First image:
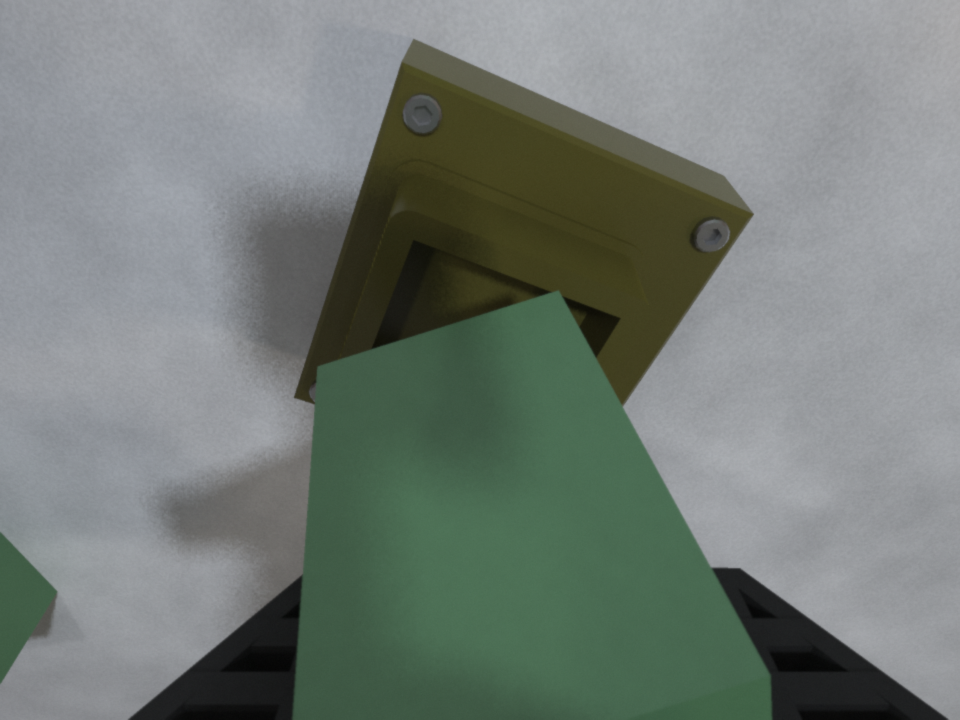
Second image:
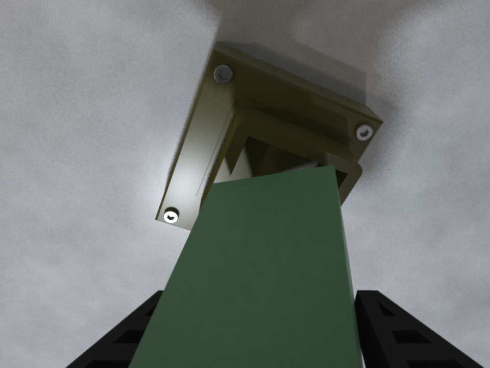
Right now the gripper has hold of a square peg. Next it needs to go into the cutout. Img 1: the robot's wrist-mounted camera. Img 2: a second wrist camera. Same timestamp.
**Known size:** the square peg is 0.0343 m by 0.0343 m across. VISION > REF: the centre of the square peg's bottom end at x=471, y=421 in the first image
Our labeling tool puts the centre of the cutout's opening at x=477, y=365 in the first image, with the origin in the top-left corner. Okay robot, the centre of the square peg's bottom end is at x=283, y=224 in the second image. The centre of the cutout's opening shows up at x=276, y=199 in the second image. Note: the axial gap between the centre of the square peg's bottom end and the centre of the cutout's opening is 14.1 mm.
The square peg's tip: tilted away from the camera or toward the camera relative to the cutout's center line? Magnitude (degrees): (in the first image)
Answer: Away, 2 degrees
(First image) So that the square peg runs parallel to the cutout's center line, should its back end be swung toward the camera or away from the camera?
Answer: Away
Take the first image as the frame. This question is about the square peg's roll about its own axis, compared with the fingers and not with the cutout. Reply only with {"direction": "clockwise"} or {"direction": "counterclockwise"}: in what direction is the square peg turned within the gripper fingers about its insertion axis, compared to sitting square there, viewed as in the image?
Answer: {"direction": "counterclockwise"}
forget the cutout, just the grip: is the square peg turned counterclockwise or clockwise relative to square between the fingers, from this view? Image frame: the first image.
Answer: counterclockwise
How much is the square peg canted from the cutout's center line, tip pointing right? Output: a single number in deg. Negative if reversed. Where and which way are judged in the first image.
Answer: -10
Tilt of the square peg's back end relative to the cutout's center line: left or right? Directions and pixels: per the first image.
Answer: Right
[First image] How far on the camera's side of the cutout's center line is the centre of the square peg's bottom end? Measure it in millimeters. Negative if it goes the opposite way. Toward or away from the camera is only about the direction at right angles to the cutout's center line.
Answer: -0.3
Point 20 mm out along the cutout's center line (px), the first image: x=474, y=446
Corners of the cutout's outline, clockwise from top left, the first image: x=413, y=239, x=621, y=318, x=529, y=466, x=348, y=408
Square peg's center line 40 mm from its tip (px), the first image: x=528, y=662
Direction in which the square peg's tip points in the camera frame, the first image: [-0.16, -0.55, 0.82]
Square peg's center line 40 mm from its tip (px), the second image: x=270, y=344
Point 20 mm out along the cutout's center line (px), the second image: x=283, y=237
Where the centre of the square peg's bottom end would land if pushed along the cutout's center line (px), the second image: x=278, y=198
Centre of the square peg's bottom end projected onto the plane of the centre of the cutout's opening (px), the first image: x=473, y=367
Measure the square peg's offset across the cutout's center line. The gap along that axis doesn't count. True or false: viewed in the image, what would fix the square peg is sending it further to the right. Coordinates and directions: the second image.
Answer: False
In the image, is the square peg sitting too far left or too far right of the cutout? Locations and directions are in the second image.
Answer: Right
